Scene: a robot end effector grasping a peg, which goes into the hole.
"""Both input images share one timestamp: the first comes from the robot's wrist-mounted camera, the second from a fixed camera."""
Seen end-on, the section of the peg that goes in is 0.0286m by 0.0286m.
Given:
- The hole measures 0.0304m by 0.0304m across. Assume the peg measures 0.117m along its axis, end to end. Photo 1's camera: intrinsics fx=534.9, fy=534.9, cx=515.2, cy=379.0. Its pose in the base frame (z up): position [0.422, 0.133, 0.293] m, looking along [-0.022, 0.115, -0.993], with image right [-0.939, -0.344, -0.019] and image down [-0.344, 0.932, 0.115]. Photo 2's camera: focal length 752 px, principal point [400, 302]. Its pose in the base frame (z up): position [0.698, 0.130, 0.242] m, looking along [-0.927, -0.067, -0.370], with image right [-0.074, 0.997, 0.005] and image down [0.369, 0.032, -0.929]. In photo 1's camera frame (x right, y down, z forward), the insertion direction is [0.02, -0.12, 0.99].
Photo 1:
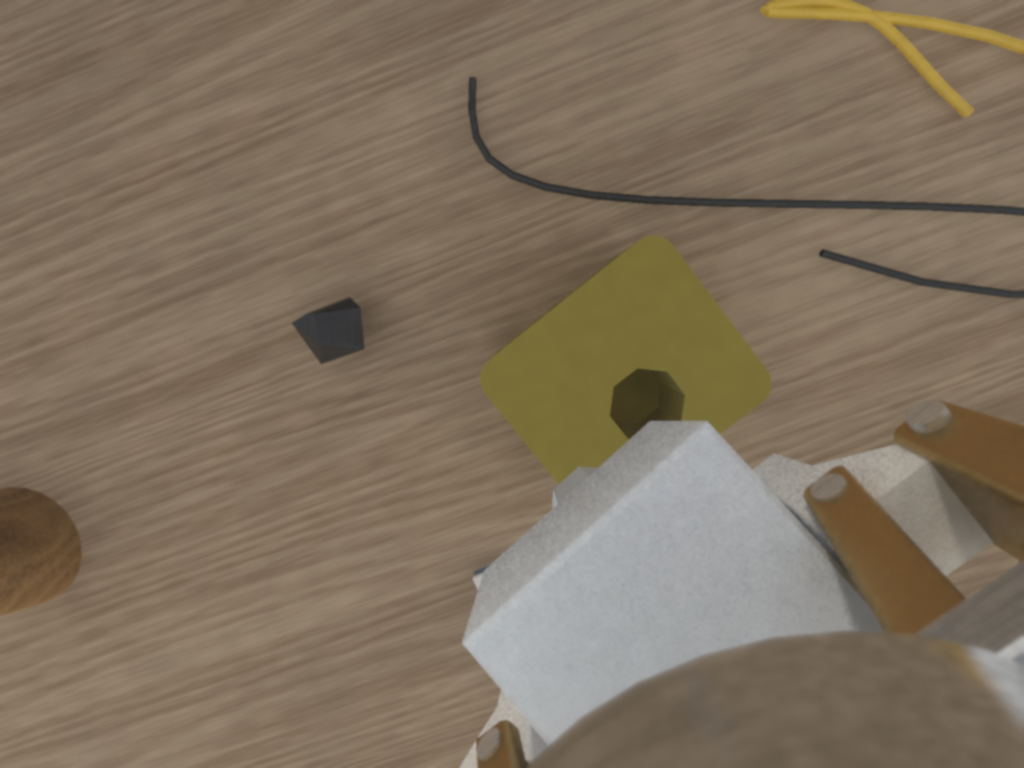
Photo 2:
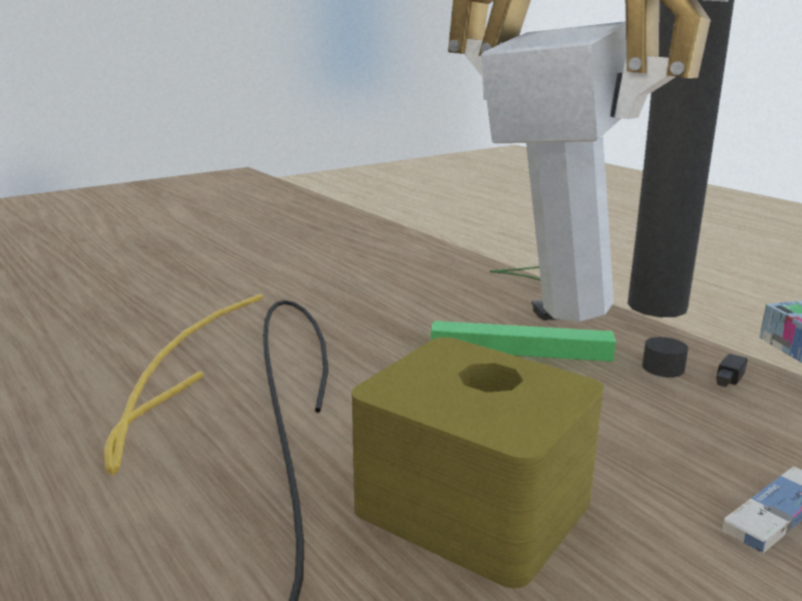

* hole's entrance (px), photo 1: [647, 405]
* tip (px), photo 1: [593, 509]
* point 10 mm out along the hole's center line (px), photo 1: [652, 409]
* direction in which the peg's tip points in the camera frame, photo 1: [0.03, 0.08, 1.00]
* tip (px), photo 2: [578, 305]
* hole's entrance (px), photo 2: [490, 377]
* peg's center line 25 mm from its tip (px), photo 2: [573, 254]
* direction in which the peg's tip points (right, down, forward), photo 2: [0.18, 0.89, 0.42]
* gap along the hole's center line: 46.5 mm
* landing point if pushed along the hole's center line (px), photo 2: [569, 395]
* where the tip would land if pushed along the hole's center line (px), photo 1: [580, 471]
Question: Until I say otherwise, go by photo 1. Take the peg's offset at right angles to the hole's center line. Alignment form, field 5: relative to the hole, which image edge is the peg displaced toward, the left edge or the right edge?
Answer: Left edge
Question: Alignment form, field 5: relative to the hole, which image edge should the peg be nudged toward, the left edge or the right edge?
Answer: Right edge
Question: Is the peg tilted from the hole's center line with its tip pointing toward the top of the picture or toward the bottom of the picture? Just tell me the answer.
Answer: down
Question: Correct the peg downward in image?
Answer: No
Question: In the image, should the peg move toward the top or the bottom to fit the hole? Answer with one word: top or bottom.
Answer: top
